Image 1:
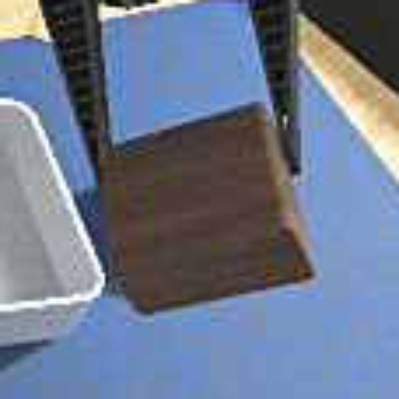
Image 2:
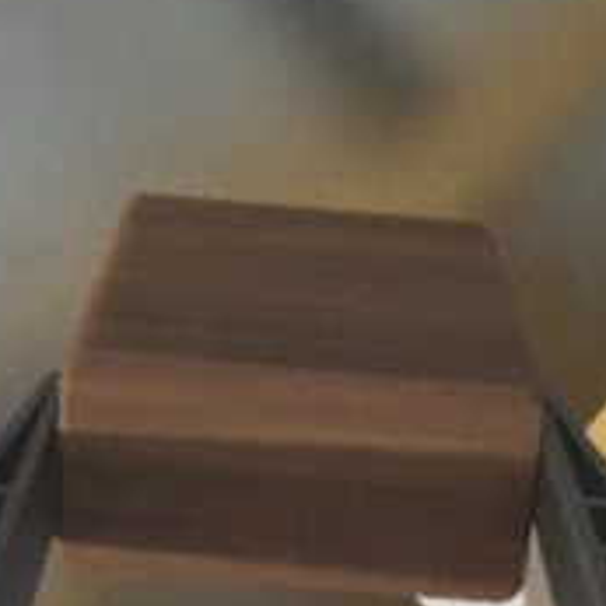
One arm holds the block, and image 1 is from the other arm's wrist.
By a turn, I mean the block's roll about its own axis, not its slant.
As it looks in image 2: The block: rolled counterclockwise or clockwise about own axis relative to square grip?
clockwise
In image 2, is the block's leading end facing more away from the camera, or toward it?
away
